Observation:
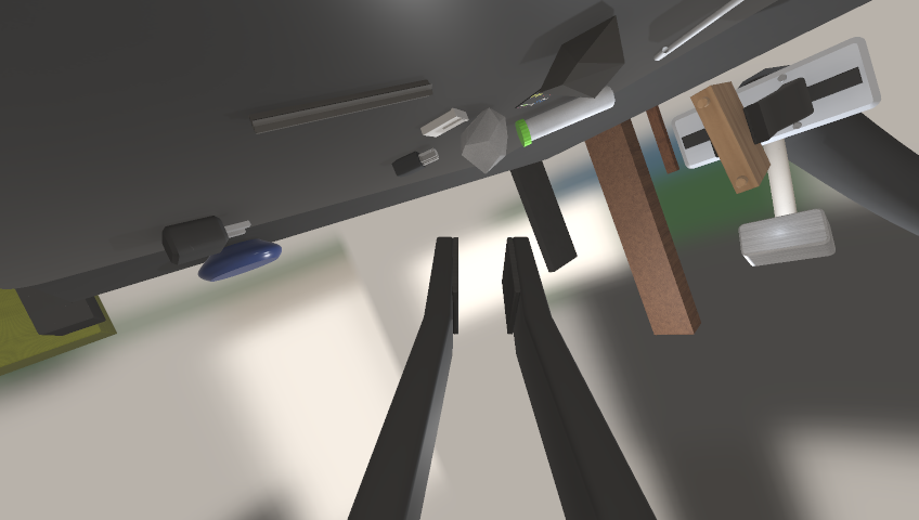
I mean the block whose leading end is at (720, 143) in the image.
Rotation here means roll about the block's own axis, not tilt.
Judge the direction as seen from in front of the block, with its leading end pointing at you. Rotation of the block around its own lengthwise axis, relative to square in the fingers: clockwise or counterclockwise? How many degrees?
6 deg counterclockwise

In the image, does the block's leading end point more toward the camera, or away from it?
toward

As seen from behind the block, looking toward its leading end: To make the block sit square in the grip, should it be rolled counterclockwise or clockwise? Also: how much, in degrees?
6 deg counterclockwise
